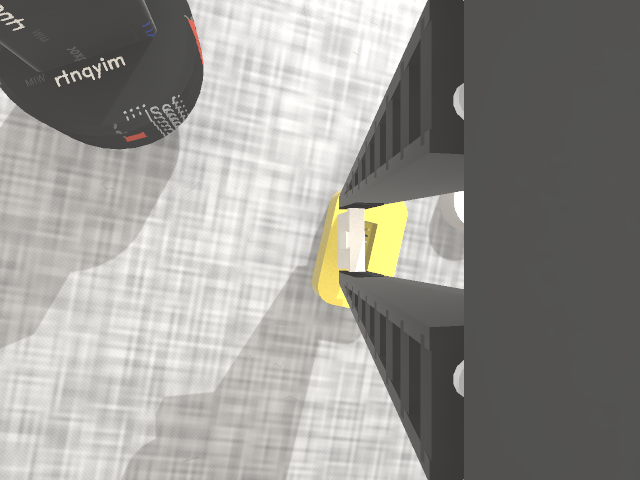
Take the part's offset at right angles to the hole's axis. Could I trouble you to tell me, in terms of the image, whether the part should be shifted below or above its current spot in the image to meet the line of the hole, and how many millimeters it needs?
Below, 1.4 mm
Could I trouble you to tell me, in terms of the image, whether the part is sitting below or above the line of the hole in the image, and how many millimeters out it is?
Above, 1.4 mm
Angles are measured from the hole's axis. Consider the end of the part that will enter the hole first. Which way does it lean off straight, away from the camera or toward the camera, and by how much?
Toward the camera, 2°
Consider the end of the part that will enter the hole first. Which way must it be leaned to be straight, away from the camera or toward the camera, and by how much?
Away from the camera, 2°
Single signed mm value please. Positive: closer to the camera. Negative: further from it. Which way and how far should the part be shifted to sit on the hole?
-9.4
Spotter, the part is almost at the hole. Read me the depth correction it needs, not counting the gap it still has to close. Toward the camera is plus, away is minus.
-9.4 mm
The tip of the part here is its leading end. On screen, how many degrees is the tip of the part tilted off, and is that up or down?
4°, down
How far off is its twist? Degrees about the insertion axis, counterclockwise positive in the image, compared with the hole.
+13
